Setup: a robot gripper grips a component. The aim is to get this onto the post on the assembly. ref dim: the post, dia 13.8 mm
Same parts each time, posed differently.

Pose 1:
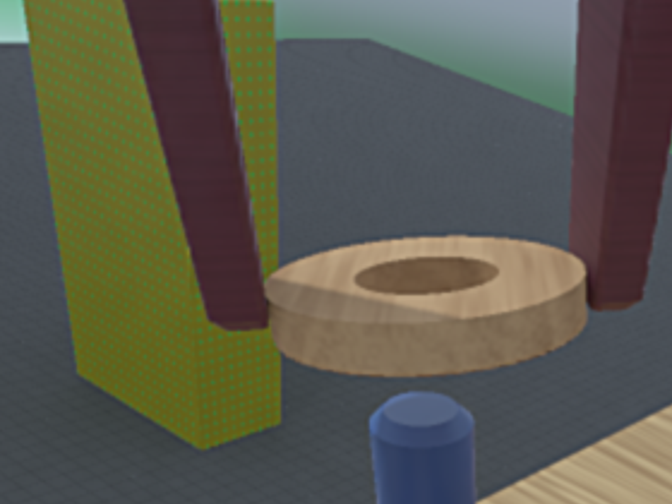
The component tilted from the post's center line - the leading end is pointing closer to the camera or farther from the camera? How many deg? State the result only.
6° closer

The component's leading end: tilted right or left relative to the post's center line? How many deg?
3° right

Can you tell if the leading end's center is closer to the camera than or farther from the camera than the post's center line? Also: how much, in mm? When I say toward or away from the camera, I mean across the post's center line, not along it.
6 mm closer

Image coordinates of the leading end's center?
(432, 324)

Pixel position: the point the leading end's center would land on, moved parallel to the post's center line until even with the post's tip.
(438, 429)

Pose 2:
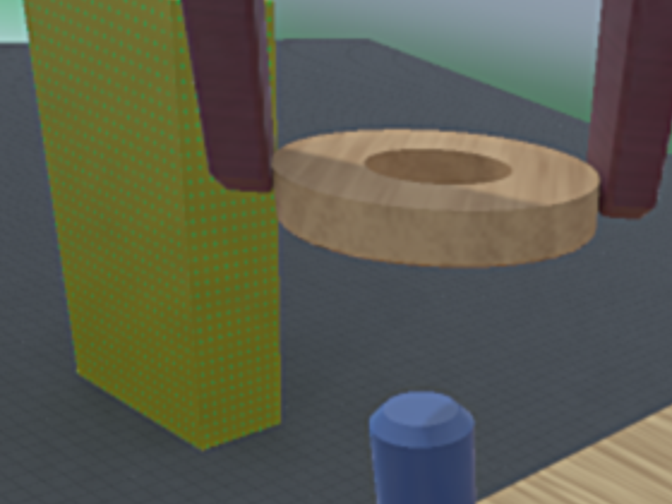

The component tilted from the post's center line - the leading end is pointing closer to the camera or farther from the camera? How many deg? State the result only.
2° closer

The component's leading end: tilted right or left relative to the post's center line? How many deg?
2° left

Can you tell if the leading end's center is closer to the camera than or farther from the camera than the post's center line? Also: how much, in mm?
1 mm farther

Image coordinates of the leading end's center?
(440, 218)

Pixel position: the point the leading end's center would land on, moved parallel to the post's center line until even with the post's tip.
(449, 405)
